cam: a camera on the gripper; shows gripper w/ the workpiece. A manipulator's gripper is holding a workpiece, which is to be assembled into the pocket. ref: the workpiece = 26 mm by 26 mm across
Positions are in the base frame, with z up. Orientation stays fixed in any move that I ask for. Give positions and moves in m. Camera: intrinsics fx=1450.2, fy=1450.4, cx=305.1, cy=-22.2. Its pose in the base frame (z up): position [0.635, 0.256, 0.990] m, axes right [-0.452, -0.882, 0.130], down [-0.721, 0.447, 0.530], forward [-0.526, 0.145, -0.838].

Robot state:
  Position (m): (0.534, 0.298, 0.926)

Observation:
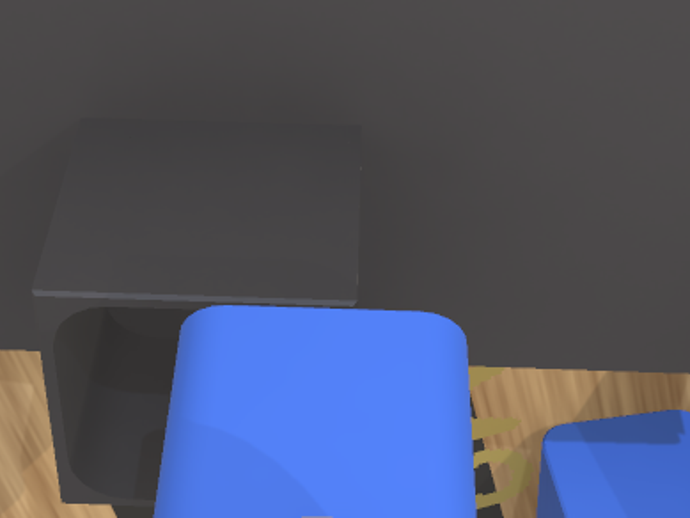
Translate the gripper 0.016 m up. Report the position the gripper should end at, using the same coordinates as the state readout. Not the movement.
(0.534, 0.298, 0.942)
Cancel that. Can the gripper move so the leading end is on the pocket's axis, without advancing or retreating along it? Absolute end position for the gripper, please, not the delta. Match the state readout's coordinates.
(0.528, 0.316, 0.924)
